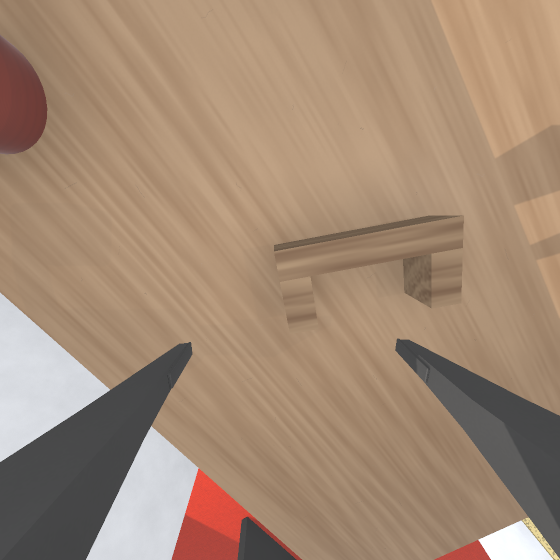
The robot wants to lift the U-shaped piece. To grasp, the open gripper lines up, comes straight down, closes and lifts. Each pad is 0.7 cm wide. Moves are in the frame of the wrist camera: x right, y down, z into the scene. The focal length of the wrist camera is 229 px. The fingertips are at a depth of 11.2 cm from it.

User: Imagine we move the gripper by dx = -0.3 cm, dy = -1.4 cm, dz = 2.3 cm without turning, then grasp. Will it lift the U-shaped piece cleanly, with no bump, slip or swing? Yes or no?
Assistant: Yes
